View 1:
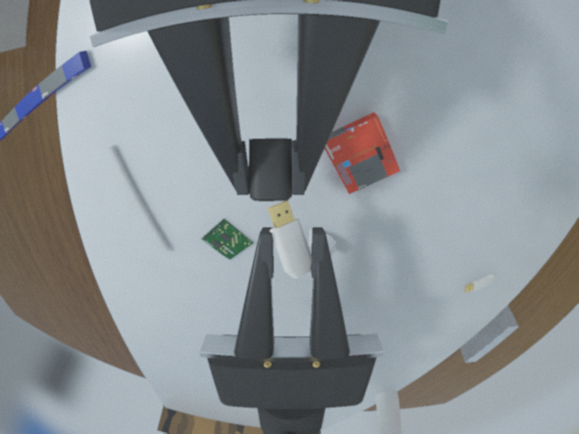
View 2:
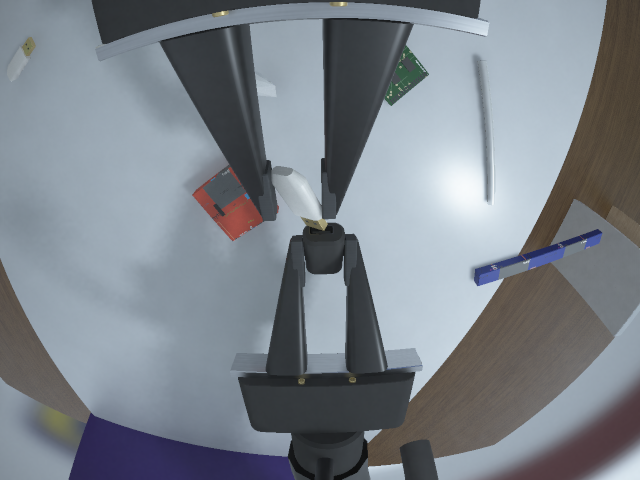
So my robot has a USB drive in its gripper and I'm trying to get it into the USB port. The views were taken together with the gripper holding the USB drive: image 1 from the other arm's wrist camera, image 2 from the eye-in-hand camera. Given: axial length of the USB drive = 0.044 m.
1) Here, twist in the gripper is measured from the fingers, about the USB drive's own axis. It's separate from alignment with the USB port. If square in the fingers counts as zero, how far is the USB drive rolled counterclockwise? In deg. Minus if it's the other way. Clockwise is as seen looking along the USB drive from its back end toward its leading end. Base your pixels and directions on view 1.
-30.8

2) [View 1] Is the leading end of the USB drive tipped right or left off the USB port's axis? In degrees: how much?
Left, 18.3°

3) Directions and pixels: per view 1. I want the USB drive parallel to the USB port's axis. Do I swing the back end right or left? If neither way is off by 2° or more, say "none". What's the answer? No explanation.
Left

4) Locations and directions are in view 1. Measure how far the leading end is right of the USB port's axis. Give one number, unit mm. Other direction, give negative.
2.5

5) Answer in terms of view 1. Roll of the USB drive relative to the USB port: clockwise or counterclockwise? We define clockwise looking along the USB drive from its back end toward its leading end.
Clockwise

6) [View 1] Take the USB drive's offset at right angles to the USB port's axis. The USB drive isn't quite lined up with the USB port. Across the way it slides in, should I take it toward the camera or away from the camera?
toward

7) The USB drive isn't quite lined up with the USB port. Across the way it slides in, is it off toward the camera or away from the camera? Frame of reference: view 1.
away

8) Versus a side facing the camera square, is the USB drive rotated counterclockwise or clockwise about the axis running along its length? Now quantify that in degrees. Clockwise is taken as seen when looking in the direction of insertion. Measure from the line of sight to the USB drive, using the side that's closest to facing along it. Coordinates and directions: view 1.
Clockwise, 26.4°

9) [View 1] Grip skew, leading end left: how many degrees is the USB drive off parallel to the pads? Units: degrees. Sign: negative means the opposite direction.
18.5

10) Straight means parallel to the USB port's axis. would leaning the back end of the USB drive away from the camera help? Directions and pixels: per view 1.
yes

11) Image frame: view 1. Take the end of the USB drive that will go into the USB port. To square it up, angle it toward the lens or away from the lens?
Toward the lens

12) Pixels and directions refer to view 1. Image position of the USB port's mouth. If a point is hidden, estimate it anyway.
(273, 199)

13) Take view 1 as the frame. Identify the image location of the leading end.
(277, 204)

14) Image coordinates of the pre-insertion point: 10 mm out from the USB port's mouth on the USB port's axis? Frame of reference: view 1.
(273, 216)

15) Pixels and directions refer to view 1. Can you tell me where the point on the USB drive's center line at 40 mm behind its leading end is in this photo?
(299, 268)

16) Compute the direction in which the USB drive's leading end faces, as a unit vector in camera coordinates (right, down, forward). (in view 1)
[-0.32, -0.94, -0.15]

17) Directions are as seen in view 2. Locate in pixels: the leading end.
(316, 224)

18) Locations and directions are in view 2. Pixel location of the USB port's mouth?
(321, 229)

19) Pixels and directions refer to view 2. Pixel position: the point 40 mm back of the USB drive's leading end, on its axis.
(285, 176)

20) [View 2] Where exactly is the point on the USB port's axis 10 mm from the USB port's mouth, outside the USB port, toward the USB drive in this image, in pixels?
(321, 218)

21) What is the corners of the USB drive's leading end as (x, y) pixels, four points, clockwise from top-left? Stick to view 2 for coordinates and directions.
(309, 218), (327, 224), (324, 231), (305, 225)

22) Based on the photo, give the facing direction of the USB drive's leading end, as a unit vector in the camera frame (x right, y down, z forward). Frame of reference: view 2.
[0.33, 0.49, 0.81]

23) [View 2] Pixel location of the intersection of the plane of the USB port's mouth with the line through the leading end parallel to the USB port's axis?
(316, 228)

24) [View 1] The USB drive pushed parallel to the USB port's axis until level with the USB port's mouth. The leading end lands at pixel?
(277, 198)

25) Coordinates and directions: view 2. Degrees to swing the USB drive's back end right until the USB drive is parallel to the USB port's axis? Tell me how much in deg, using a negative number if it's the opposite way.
18.5

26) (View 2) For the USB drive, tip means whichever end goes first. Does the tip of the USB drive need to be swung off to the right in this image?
No.

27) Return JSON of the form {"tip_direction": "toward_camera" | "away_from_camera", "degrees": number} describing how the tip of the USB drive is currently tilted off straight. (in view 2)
{"tip_direction": "away_from_camera", "degrees": 3.4}
